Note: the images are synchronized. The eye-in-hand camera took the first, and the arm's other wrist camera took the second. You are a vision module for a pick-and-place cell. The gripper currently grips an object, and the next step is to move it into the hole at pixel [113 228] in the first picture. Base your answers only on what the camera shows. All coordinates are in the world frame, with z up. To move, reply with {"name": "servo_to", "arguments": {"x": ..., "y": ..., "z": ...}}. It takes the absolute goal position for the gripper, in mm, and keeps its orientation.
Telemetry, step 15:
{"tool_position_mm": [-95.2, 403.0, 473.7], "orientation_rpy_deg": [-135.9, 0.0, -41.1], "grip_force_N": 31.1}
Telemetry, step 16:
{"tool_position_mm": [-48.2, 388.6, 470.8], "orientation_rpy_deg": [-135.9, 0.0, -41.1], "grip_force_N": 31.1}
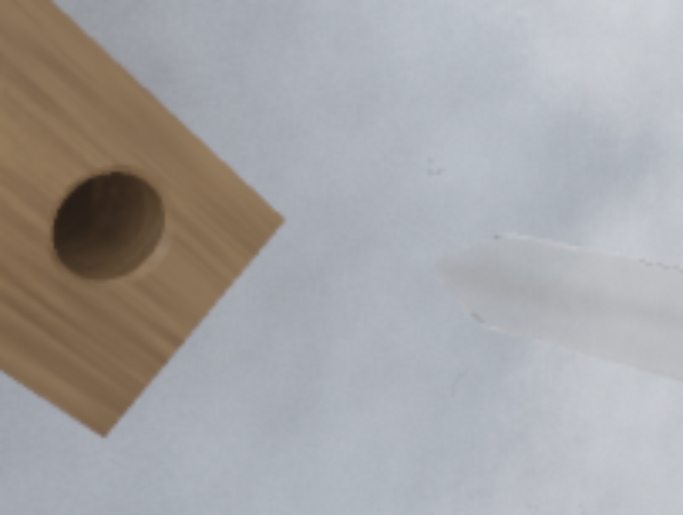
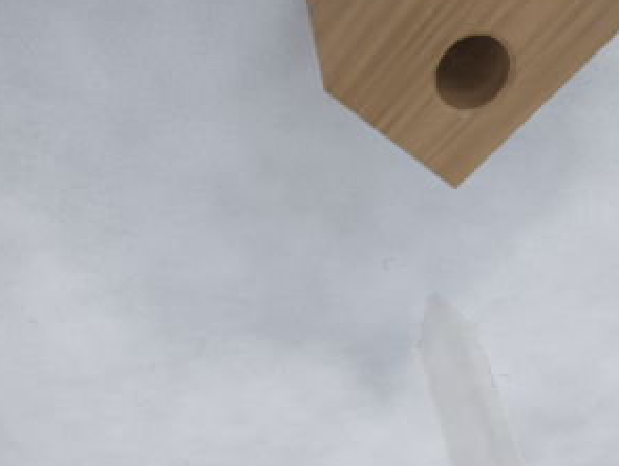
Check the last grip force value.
31.1 N
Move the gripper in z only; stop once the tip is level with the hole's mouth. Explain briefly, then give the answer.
Now at [-48.2, 388.6, 470.8]
Move by [0.0, 0.0, -11.5]
x: -48.2 + 0.0 = -48.2
y: 388.6 + 0.0 = 388.6
z: 470.8 - 11.5 = 459.3
So: {"name": "servo_to", "arguments": {"x": -48.2, "y": 388.6, "z": 459.3}}
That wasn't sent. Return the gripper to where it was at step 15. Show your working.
Now at [-48.2, 388.6, 470.8]
Move by [-47.0, 14.4, 2.9]
x: -48.2 - 47.0 = -95.2
y: 388.6 + 14.4 = 403.0
z: 470.8 + 2.9 = 473.7
So: {"name": "servo_to", "arguments": {"x": -95.2, "y": 403.0, "z": 473.7}}
